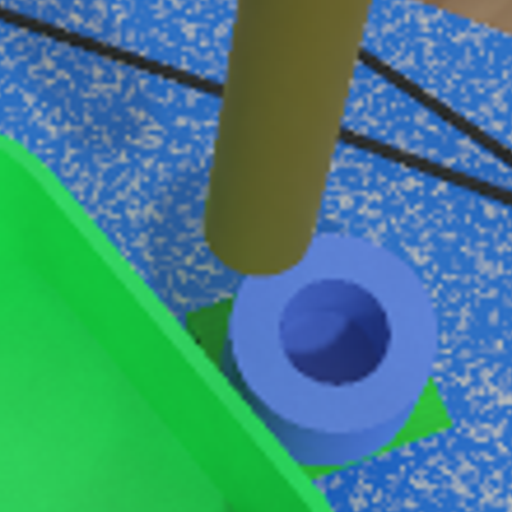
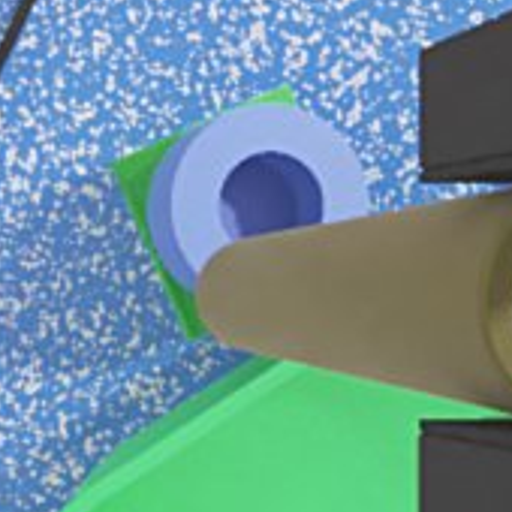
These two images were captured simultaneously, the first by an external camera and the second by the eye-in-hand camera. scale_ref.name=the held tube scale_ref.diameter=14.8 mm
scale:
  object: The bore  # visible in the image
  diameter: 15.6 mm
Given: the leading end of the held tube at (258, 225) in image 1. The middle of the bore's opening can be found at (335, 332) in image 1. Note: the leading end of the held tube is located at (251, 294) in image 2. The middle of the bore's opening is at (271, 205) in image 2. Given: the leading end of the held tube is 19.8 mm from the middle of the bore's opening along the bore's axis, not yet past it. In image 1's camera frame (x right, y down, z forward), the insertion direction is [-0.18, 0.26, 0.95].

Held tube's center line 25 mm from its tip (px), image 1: (275, 142)
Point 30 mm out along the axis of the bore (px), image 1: (360, 263)
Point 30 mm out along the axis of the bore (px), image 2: (331, 194)
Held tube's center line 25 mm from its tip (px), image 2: (283, 295)
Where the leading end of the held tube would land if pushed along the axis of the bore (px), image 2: (217, 294)
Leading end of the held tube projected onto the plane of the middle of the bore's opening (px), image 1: (246, 273)
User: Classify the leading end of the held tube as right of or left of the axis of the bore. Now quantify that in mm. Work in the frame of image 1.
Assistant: 14 mm left
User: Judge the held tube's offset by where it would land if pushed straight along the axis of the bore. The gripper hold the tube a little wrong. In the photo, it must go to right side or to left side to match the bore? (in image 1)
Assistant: Right side
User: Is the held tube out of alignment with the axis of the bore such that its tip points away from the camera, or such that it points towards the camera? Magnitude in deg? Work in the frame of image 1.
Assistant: 5.0° towards
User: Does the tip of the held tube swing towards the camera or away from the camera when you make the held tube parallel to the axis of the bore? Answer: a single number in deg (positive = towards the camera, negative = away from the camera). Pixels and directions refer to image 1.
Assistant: -5.0
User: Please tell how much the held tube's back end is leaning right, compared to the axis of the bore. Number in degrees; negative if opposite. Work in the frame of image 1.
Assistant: -1.5
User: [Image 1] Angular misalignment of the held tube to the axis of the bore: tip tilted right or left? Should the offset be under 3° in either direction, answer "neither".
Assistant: neither
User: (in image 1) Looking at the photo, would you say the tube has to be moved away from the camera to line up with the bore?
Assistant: No
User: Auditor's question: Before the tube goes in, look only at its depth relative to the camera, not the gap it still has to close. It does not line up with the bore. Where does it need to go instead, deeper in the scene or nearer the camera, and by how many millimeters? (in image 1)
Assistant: Nearer the camera, 4 mm
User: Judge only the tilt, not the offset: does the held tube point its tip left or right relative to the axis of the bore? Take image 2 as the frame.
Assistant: Right
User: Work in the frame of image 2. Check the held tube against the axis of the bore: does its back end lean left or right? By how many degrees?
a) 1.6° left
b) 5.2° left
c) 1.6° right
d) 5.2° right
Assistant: b
